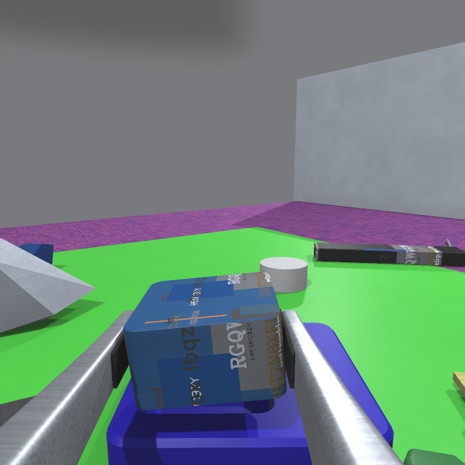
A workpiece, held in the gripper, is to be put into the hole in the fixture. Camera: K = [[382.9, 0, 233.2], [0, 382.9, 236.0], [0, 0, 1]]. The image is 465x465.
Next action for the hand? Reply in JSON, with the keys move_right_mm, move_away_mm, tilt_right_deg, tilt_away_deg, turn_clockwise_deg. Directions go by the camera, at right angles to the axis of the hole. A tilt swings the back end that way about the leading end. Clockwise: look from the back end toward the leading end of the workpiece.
{"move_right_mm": -2.0, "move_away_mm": 15.2, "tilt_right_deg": 6, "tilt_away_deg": 0, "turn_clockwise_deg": 0}
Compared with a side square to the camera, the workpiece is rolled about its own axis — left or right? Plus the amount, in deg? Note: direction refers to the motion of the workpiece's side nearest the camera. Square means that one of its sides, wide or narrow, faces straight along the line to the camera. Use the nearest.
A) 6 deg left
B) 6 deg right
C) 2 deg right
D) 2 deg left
A
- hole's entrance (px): (208, 374)
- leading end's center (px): (214, 364)
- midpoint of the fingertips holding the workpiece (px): (210, 322)
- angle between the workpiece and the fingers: 90 deg
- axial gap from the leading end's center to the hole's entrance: 12.7 mm
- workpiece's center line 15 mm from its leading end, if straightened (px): (213, 321)
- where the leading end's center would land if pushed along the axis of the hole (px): (214, 398)
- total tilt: 6 deg
